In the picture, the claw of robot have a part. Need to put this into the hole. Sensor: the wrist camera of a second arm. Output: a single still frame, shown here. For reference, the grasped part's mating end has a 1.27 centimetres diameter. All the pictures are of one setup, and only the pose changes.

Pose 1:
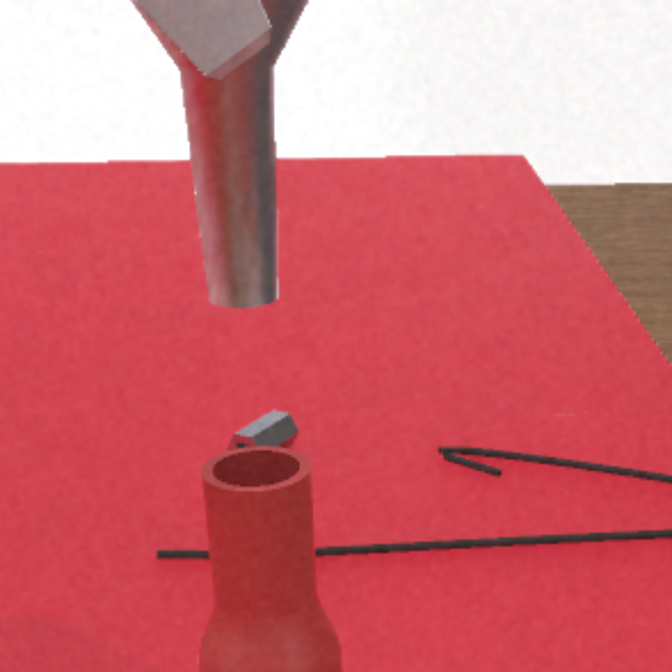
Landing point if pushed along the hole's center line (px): (256, 467)
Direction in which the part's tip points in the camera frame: [0.01, 0.88, 0.48]
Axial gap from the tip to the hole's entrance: 27 mm

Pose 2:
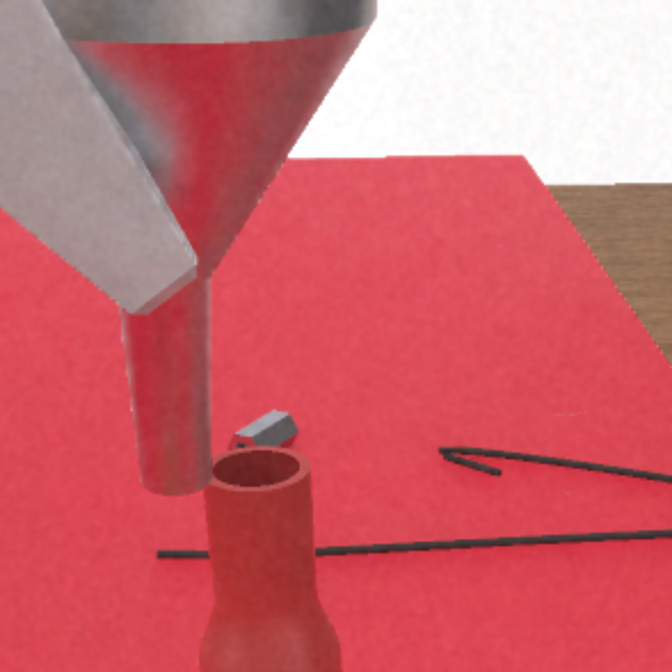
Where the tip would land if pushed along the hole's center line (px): (178, 501)
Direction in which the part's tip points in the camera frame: [-0.04, 0.84, 0.54]
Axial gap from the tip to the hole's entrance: 4 mm

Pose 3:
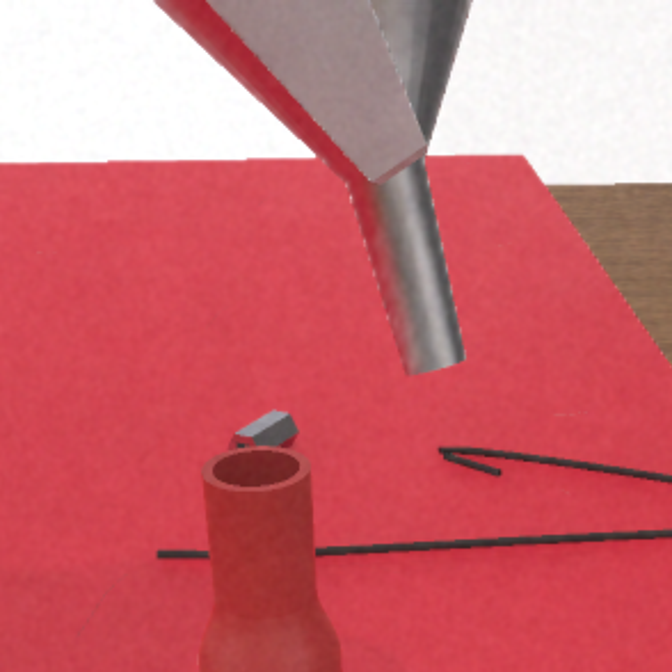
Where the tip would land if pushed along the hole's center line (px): (435, 436)
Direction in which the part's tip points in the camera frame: [0.27, 0.94, 0.23]
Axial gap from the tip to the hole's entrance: 12 mm

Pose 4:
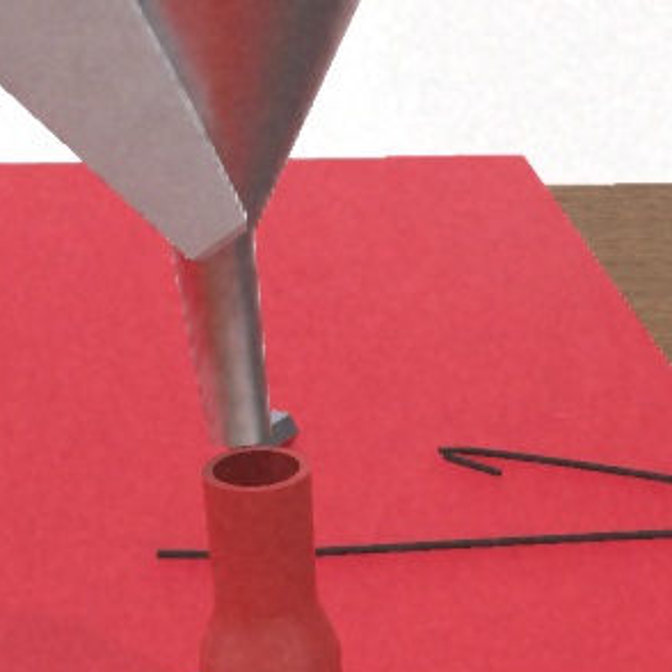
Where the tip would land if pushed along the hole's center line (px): (242, 459)
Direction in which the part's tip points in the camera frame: [0.09, 0.93, 0.37]
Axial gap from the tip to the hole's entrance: 4 mm

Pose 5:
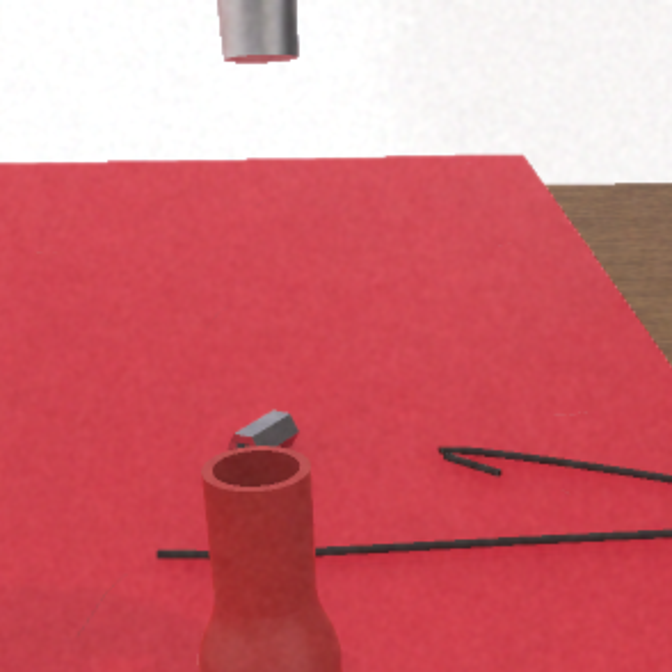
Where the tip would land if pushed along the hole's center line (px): (285, 465)
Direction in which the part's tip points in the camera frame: [0.04, 0.95, 0.30]
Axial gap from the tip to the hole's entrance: 59 mm

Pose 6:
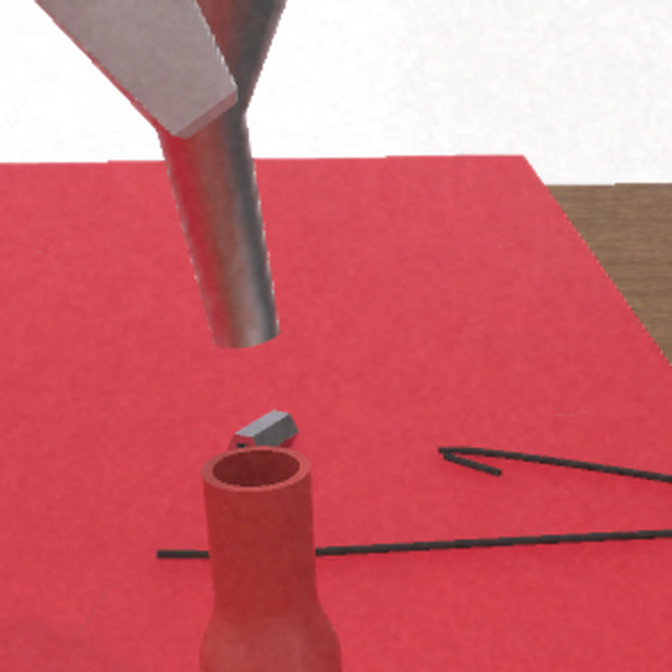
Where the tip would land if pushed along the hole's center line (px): (256, 461)
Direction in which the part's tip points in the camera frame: [0.15, 0.86, 0.48]
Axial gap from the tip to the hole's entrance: 21 mm

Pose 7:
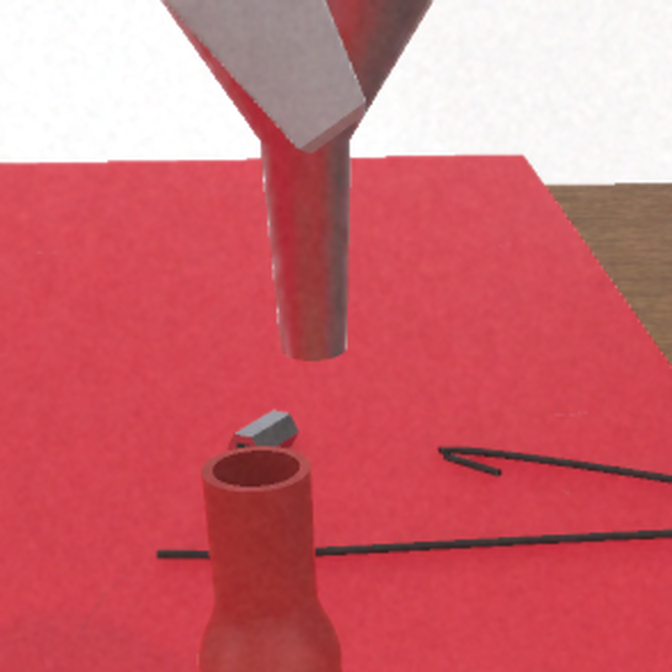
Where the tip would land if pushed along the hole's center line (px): (318, 455)
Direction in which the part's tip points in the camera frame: [0.01, 0.83, 0.56]
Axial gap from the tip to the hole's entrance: 18 mm

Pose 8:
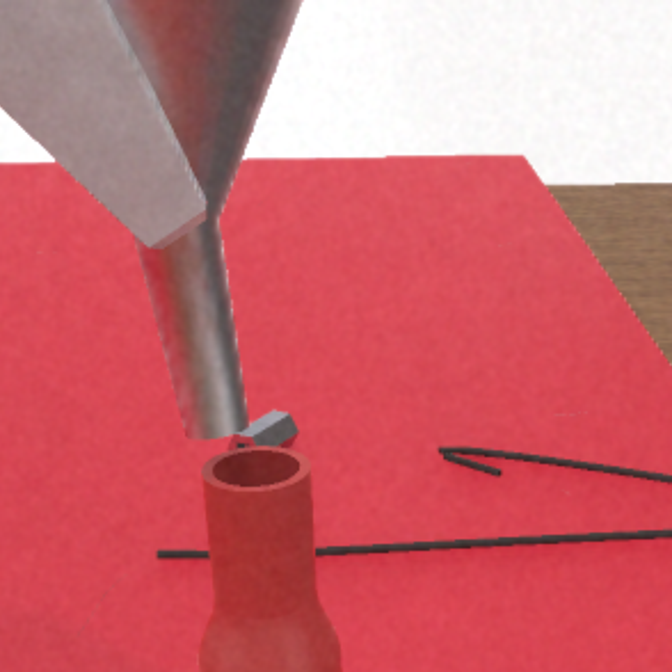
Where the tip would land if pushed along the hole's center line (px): (221, 465)
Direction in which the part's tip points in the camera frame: [0.14, 0.92, 0.36]
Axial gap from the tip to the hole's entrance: 6 mm
